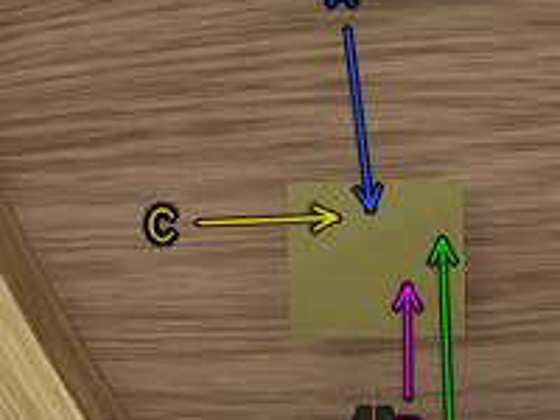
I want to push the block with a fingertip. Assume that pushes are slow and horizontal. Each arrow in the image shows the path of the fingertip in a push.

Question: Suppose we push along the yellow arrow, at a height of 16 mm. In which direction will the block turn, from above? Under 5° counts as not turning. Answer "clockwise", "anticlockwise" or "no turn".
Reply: clockwise

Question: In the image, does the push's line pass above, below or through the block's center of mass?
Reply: Above it

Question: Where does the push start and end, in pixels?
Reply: From (199, 223) to (335, 217)
